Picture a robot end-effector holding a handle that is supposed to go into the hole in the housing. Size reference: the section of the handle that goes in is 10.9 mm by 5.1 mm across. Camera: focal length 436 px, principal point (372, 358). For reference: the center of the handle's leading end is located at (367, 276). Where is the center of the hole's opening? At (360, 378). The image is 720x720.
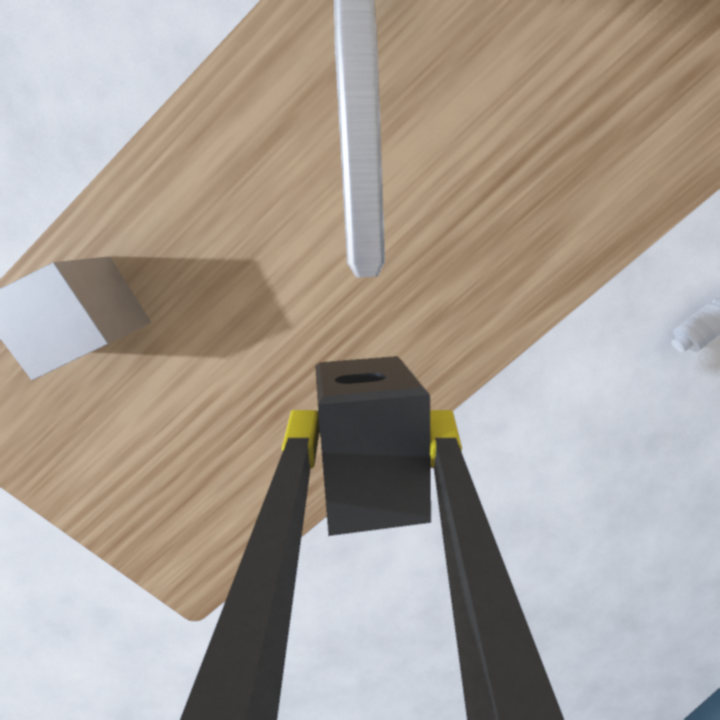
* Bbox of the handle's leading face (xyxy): [355, 275, 378, 277]
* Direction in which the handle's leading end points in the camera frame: [0.04, 0.97, 0.26]
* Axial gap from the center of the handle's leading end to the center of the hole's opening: 27.7 mm
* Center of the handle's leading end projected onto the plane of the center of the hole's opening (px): (371, 369)
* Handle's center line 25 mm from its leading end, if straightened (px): (362, 182)

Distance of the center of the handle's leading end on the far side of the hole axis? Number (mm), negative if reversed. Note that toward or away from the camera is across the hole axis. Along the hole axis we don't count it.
7.9

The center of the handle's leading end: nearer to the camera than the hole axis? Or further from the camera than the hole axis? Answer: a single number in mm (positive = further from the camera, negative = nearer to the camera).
7.9

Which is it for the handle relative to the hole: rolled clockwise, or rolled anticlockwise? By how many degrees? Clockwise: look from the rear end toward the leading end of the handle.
1° clockwise

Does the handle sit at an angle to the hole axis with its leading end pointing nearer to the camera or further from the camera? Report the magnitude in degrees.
0°
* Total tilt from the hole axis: 0°
